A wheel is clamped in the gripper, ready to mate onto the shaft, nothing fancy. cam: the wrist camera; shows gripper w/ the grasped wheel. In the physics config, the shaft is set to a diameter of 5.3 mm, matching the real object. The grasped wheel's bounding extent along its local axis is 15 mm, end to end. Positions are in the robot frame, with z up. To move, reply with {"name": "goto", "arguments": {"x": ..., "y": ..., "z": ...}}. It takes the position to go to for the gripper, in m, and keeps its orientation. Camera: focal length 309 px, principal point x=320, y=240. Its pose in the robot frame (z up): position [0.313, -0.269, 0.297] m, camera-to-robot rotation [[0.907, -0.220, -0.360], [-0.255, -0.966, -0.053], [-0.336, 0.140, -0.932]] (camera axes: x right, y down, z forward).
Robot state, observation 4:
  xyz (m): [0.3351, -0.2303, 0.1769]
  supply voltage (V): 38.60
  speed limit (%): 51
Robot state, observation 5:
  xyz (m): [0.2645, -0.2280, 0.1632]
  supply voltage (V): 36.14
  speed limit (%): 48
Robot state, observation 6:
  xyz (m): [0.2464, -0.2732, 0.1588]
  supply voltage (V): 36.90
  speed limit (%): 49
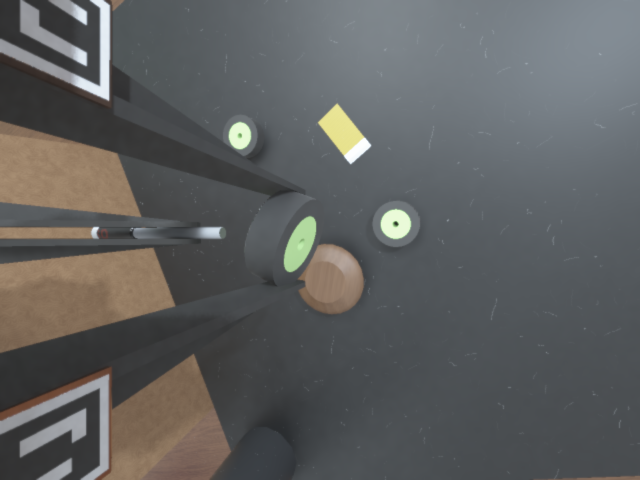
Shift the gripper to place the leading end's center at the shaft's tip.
{"name": "goto", "arguments": {"x": 0.2229, "y": -0.2673, "z": 0.1632}}
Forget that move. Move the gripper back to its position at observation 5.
{"name": "goto", "arguments": {"x": 0.2645, "y": -0.2280, "z": 0.1632}}
